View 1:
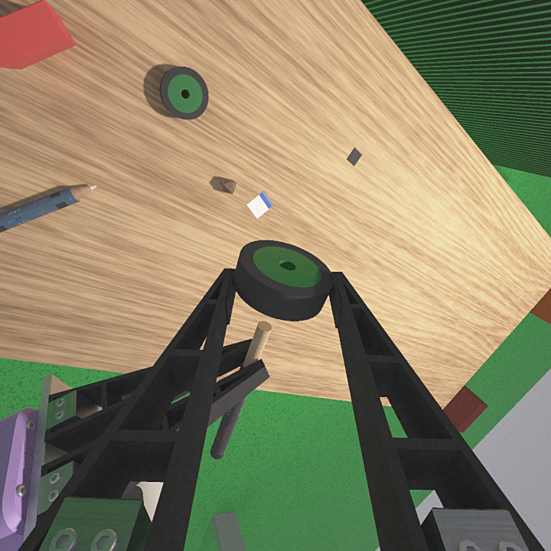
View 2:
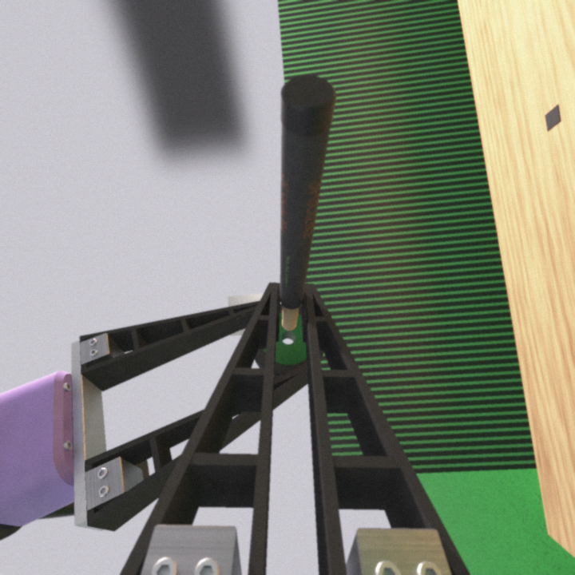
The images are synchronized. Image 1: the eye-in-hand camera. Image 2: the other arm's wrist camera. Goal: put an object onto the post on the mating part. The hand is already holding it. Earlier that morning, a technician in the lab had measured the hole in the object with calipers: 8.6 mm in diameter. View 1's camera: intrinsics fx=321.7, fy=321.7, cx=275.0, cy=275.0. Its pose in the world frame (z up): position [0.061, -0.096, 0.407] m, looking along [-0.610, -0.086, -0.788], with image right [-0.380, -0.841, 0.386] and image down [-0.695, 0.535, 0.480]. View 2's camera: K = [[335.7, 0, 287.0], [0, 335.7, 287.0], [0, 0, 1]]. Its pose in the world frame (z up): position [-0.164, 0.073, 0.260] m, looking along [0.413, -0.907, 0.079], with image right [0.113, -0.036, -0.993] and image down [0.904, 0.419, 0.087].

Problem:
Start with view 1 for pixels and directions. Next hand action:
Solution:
It's lined up and straight, so slide it straight on.
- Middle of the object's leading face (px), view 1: (278,289)
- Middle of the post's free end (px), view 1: (264,326)
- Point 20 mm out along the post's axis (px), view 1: (275,298)
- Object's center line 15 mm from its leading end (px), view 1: (287,266)
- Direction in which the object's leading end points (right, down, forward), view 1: [-0.29, 0.80, 0.52]
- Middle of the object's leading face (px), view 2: (288,337)
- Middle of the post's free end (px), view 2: (289,323)
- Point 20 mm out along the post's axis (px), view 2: (288,334)
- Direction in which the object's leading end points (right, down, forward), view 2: [0.02, -0.44, -0.90]
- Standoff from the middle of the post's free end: 26 mm
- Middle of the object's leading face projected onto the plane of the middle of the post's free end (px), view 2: (289,323)
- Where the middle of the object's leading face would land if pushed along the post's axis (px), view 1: (264,325)
